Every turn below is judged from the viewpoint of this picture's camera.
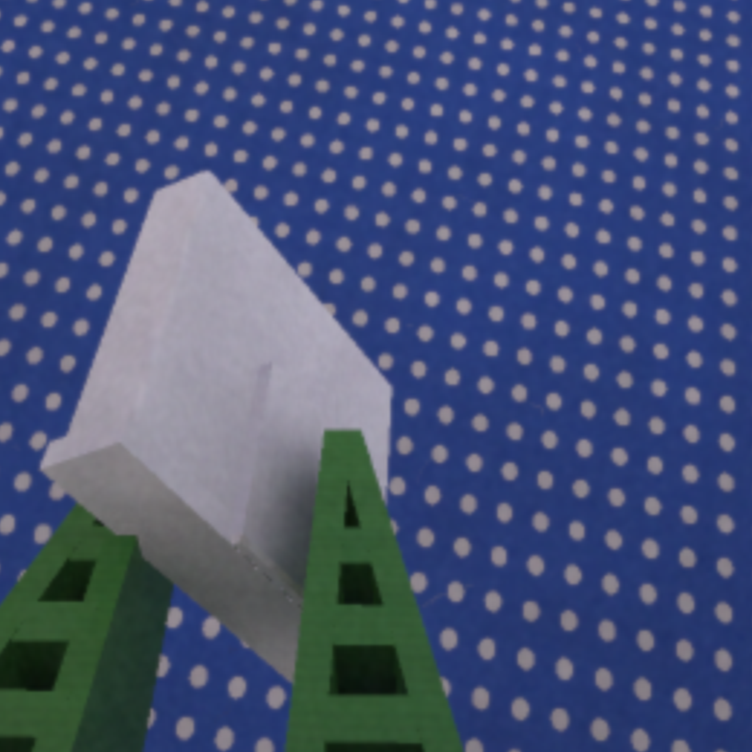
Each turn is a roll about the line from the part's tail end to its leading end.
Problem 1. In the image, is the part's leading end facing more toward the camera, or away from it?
Away
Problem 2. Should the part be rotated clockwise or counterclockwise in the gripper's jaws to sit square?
Clockwise
